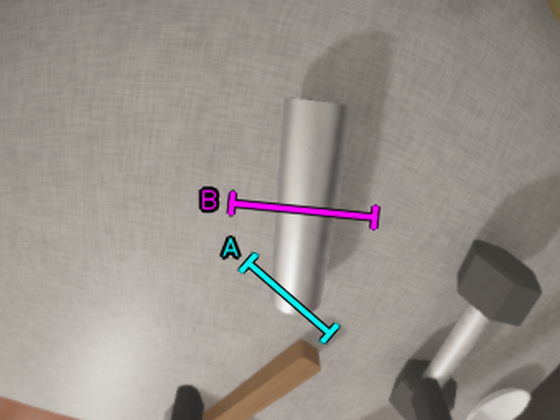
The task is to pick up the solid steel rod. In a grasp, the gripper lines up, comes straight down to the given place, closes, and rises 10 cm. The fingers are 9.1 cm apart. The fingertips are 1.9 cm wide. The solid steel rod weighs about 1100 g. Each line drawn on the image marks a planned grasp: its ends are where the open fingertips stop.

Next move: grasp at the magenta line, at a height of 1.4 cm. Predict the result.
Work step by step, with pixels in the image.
Open fingertips: (231, 203) and (374, 217)
Way in: clear.
The fingers overlap it by 2.3 cm from their tips.
Width at the pads: 3.6 cm
Once gripped, the pads press on it head-on.
Weight: about 1100 g
Center of mass: (306, 210), 0.0 cm horizontally from the middle of where it's gripped
The pads can hold that.
Answer: It's held firmly, and lifts cleanly.
